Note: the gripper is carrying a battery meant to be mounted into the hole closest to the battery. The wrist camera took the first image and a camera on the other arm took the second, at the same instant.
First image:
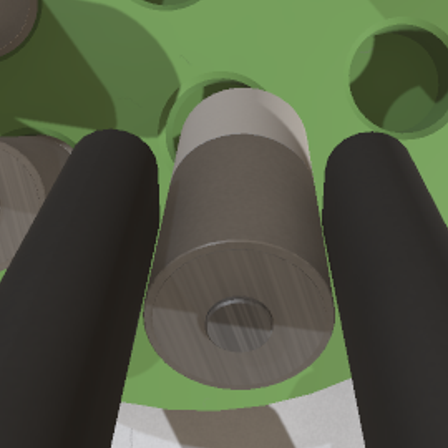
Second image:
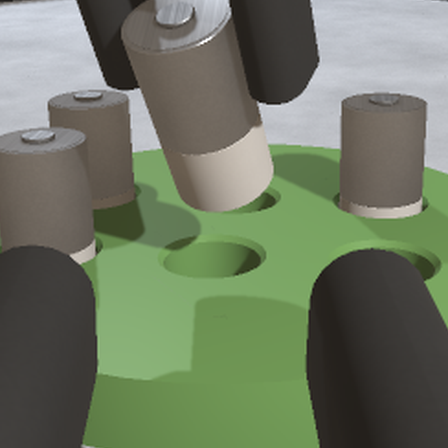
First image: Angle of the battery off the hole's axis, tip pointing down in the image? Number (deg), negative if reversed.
-27
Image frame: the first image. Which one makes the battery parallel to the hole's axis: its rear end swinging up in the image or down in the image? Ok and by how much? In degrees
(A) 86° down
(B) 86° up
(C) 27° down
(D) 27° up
D
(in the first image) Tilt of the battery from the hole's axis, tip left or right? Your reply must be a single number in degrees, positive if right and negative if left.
1
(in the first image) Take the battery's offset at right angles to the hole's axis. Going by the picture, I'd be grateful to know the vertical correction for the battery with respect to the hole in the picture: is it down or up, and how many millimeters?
Up, 2.1 mm
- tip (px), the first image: (243, 145)
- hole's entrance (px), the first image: (220, 133)
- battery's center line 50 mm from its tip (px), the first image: (239, 321)
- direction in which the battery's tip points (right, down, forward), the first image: [-0.01, -0.40, 0.92]
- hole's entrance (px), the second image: (212, 255)
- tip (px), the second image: (225, 177)
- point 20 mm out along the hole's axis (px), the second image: (209, 186)
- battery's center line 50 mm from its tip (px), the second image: (176, 17)
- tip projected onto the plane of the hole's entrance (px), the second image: (227, 261)
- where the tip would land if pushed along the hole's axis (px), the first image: (243, 142)
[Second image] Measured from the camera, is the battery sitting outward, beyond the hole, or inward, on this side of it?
Inward
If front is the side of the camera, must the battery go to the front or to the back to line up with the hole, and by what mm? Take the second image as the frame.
To the back, 4.4 mm.
